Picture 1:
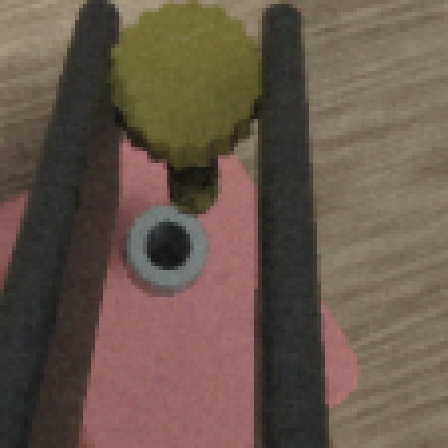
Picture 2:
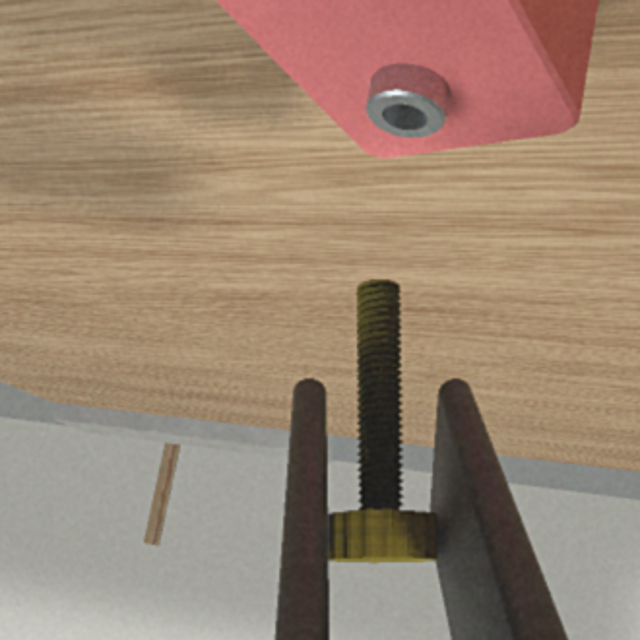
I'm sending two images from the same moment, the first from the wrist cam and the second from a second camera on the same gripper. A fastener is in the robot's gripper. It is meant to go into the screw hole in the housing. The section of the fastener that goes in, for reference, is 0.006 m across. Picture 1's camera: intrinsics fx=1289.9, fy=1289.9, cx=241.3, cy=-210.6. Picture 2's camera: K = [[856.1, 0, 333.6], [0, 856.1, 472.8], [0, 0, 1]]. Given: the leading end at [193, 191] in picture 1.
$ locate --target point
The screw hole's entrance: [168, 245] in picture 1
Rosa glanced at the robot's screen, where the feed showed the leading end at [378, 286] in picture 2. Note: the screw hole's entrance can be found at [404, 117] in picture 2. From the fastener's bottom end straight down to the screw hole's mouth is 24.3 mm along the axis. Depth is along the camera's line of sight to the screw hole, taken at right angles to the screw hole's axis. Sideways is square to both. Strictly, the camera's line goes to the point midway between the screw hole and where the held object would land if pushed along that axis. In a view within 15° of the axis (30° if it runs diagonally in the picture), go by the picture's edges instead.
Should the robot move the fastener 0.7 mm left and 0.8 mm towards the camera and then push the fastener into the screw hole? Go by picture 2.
Not yet. That move goes the wrong way. Swing the fastener's back end 11° left, pivoting on its leading end. Shift the fastener 0.7 mm left and 0.8 mm away from the camera. Then push it straight in.
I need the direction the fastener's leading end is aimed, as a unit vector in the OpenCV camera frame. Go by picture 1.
[-0.01, 0.56, 0.83]
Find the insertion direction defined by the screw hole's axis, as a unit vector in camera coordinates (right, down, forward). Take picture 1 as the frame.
[-0.20, 0.57, 0.80]
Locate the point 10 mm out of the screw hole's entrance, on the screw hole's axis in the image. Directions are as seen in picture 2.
[391, 186]
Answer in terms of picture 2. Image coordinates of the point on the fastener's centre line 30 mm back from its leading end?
[380, 514]
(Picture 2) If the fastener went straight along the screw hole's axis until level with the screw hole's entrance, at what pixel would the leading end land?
[410, 115]
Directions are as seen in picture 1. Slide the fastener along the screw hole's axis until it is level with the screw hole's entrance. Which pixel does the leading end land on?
[162, 250]
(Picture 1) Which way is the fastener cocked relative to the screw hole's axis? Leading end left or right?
Right
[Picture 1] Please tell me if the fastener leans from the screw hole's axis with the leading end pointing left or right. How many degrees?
Right, 9°
